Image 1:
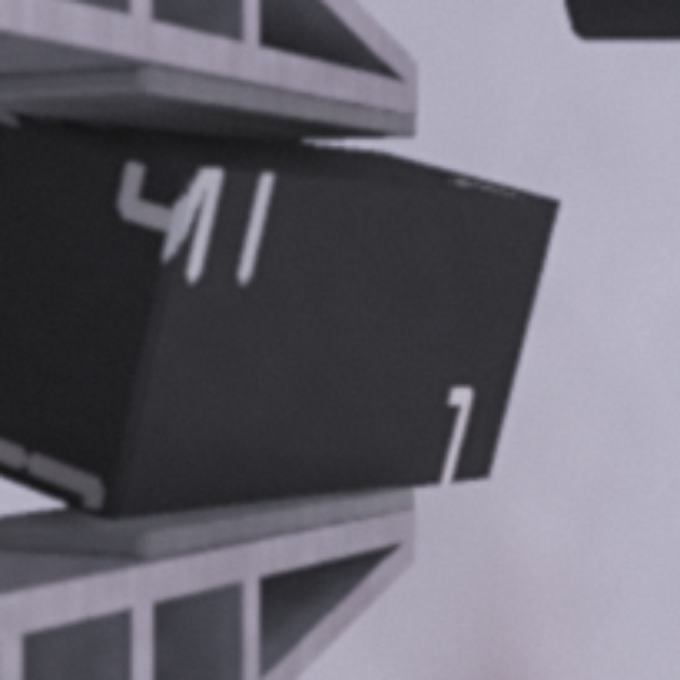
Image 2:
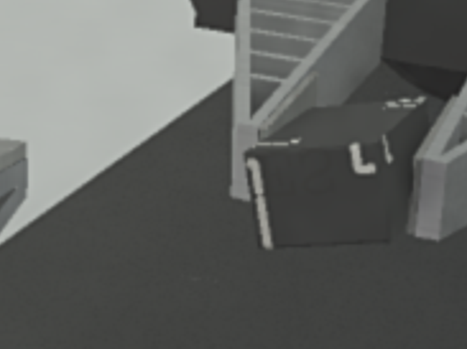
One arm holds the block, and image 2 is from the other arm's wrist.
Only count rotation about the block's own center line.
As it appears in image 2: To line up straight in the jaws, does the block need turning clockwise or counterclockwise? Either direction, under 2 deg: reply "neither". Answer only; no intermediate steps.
Clockwise
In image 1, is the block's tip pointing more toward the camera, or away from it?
Away
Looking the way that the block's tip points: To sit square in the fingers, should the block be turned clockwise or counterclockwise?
Counterclockwise
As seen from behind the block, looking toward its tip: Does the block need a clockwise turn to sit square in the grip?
No
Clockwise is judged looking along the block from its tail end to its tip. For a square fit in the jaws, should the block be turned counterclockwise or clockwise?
Counterclockwise
